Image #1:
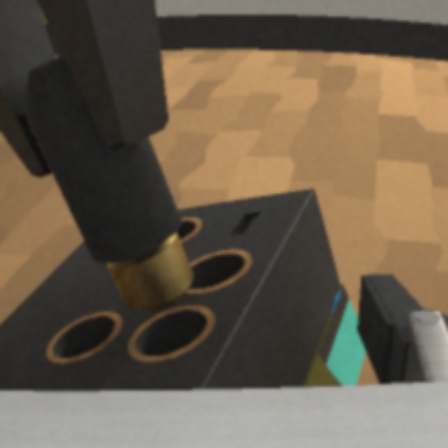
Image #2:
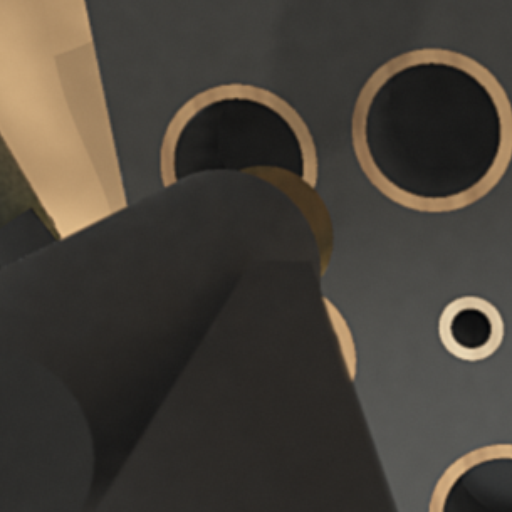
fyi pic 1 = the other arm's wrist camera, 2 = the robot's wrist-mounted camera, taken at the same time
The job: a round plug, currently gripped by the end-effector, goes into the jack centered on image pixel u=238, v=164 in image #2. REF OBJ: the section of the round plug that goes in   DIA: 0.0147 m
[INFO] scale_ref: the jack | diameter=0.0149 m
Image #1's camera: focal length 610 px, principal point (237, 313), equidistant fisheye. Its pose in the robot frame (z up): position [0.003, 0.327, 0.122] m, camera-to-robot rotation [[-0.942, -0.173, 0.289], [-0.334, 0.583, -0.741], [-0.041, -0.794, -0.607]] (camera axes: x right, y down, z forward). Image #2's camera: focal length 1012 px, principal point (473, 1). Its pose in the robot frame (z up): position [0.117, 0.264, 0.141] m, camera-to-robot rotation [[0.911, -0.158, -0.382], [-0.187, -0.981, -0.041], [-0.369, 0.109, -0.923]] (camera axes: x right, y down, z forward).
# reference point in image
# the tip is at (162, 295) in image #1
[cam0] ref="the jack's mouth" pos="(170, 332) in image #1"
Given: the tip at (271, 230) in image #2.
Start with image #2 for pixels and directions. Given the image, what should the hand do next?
Shift the round plug 5.0 mm to the left and 6.1 mm toward the top of the picture. Then slide it straight in.
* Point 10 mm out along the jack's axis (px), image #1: (151, 288)
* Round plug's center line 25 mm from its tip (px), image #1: (113, 185)
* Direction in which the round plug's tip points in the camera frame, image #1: [0.30, 0.79, 0.53]
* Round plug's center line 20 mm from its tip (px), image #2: (199, 288)
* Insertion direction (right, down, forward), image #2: [0.10, -0.06, 0.99]
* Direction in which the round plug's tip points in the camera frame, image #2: [0.12, -0.03, 0.99]
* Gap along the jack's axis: 4.1 mm
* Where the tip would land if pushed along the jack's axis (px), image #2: (282, 220)
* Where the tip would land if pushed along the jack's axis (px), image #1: (169, 312)

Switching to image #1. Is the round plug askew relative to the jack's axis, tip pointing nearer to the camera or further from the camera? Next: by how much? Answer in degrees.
2 degrees further

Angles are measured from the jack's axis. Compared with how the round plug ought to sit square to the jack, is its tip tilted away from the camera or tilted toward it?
Away from the camera
